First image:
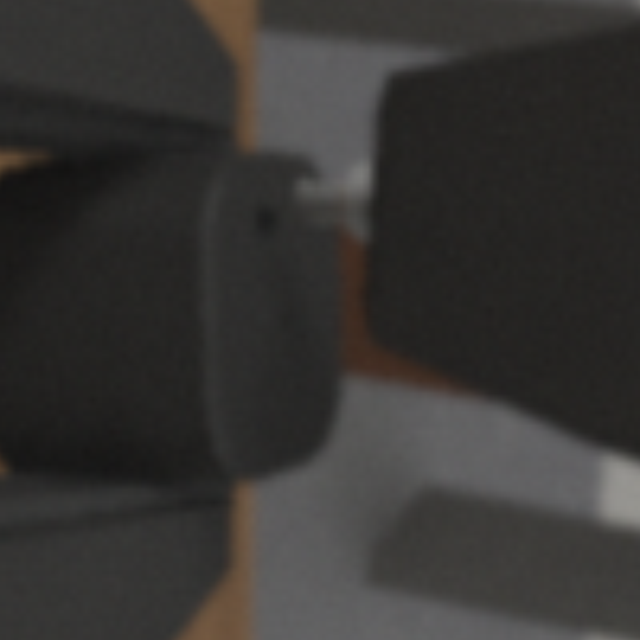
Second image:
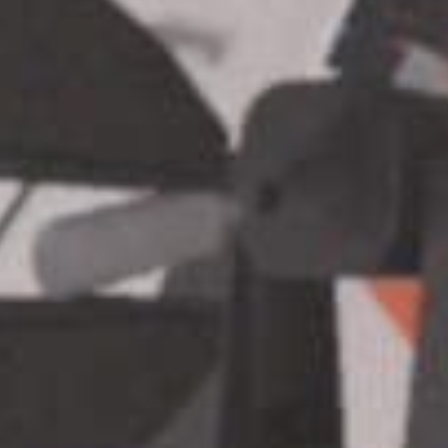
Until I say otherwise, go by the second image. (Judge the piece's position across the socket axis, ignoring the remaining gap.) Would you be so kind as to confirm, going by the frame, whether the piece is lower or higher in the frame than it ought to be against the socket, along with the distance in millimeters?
Lower, 1.9 mm

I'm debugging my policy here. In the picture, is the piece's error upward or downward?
Downward

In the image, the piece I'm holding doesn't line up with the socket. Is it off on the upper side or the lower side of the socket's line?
lower

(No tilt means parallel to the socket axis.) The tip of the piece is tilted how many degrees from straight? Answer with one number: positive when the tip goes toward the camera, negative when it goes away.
-6°

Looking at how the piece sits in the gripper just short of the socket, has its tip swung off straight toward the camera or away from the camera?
Its tip has swung 6° away from the camera.

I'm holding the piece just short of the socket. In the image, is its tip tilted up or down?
Up

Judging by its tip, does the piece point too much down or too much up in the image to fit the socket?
up

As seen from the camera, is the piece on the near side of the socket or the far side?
far

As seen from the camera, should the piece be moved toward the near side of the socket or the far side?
near

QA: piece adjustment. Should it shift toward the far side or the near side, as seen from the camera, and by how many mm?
Near side, 1.8 mm
